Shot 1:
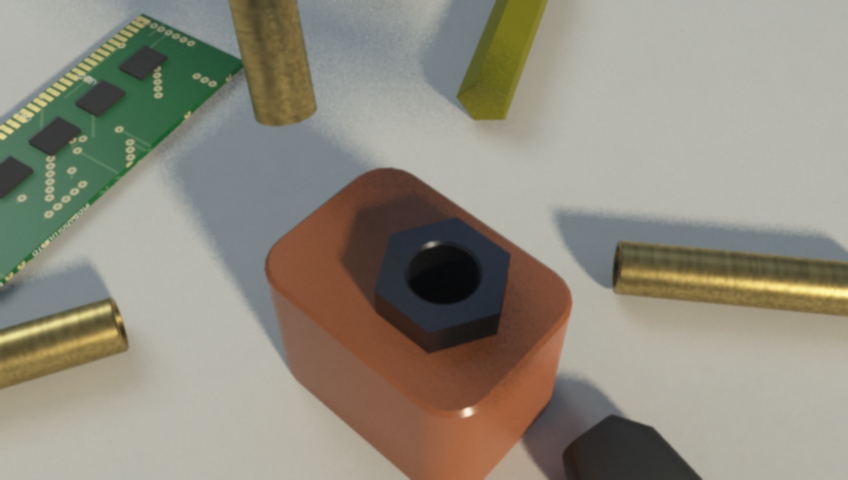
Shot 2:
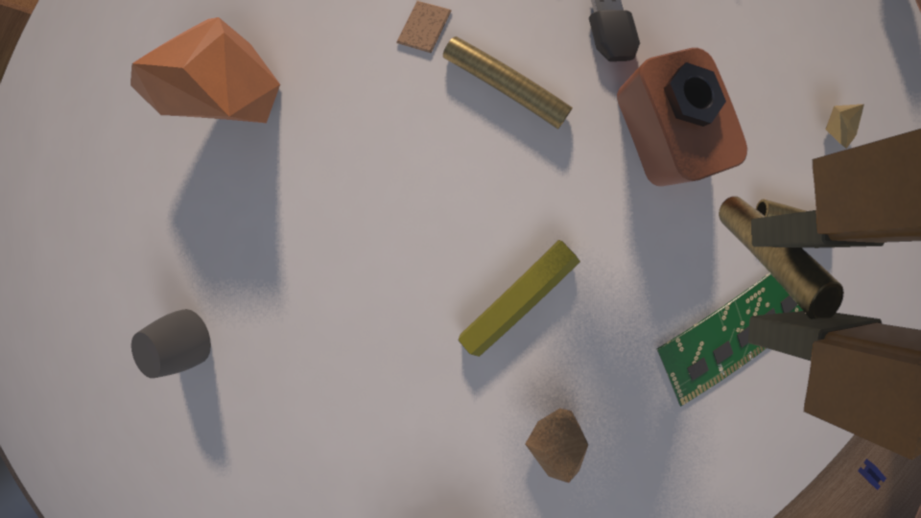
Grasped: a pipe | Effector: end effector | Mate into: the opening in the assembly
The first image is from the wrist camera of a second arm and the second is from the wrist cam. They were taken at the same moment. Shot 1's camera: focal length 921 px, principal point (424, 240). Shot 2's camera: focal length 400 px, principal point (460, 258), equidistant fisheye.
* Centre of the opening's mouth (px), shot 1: (443, 272)
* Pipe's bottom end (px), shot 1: (286, 112)
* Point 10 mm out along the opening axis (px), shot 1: (444, 231)
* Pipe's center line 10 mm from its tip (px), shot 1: (274, 56)
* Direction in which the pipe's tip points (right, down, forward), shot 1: [0.11, 0.84, 0.54]
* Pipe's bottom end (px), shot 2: (732, 211)
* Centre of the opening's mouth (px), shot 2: (699, 92)
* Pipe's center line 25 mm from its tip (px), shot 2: (769, 245)
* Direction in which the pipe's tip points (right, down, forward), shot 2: [0.16, -0.45, 0.88]
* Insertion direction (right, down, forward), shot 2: [0.11, -0.11, 0.99]
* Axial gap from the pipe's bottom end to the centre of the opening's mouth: 3.5 mm
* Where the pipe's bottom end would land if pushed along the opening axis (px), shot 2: (727, 211)
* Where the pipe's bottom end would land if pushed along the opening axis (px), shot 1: (288, 127)
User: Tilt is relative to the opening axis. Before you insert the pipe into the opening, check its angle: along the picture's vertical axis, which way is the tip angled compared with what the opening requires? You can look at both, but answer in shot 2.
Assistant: Up
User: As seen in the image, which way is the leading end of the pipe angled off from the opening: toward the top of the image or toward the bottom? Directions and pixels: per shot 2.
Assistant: top
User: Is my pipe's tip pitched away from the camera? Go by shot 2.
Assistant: Yes.
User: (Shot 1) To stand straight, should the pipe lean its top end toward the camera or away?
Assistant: toward
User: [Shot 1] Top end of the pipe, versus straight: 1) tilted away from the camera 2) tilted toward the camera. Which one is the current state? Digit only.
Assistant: 1
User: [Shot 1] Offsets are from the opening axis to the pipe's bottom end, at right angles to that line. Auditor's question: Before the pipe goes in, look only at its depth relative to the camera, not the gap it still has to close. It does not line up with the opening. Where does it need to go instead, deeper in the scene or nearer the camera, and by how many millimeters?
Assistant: Nearer the camera, 32.9 mm
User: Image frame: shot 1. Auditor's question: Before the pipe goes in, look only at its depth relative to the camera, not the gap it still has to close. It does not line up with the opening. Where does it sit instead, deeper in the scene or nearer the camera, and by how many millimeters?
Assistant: Deeper in the scene, 32.9 mm
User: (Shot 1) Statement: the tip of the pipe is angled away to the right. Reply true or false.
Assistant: true
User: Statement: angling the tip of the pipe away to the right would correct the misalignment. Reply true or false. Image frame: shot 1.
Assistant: false
